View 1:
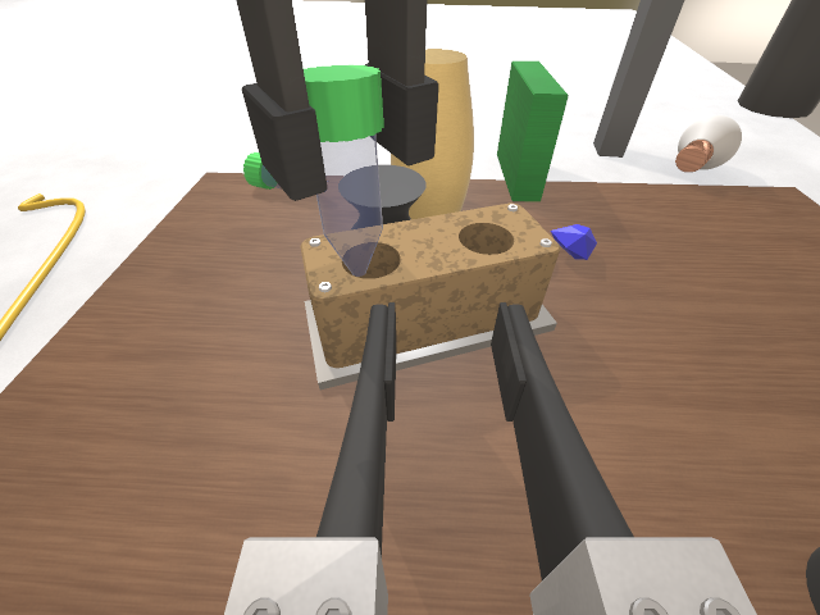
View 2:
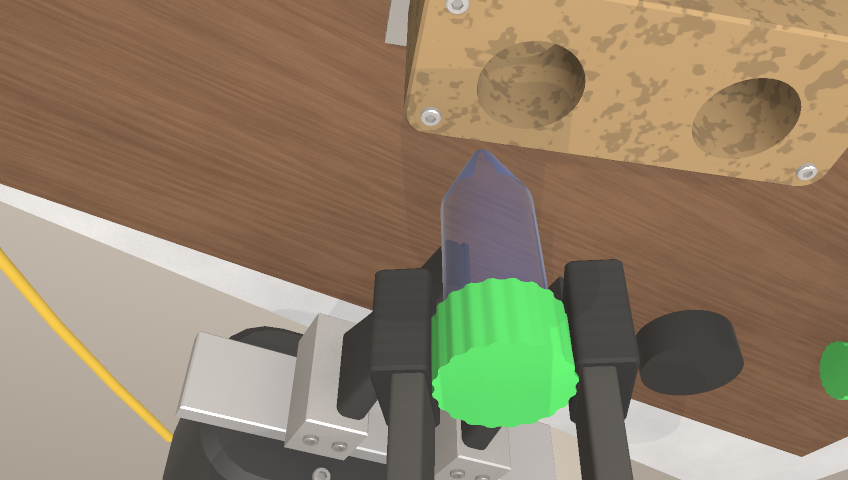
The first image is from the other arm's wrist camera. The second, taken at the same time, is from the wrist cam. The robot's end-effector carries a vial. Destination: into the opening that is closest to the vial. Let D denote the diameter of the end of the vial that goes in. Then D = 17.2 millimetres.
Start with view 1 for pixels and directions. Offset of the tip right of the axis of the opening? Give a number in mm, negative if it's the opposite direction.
-4.4
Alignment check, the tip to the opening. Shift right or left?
Right
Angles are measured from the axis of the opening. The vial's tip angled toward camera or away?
toward
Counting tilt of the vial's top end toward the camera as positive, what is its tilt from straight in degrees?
-5°
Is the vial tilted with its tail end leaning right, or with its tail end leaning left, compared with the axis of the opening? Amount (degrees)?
1° left
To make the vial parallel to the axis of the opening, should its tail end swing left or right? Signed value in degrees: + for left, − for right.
-1
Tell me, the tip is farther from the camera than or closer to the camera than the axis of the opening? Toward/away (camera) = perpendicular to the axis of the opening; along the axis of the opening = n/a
Closer
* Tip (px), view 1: (359, 272)
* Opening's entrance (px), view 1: (371, 259)
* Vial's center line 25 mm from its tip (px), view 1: (349, 197)
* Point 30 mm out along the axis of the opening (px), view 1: (364, 180)
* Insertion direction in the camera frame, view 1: [0.00, 0.72, 0.70]
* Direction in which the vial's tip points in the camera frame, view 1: [0.03, 0.78, 0.63]
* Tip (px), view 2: (481, 158)
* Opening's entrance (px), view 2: (530, 87)
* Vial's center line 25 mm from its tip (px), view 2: (490, 245)
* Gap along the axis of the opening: 6.7 mm
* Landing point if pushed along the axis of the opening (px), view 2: (480, 135)
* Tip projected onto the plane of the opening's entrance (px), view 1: (360, 288)
